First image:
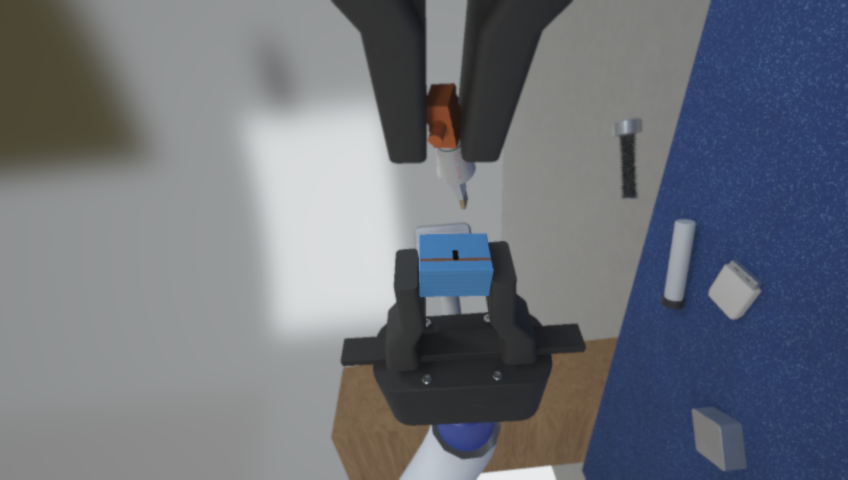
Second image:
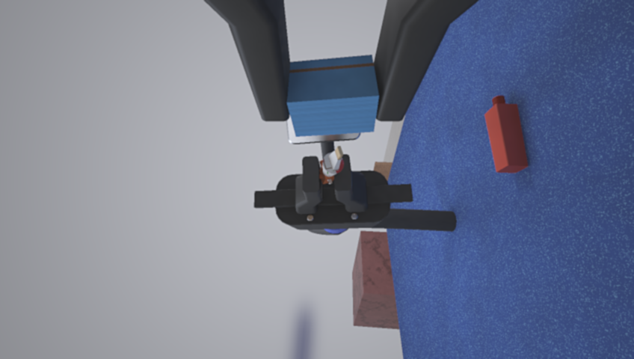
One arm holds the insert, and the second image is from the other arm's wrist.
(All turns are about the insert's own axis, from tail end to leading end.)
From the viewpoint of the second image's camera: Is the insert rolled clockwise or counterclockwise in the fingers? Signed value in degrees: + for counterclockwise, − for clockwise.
15

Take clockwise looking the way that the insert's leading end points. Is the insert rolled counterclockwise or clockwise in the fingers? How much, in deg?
15 deg clockwise
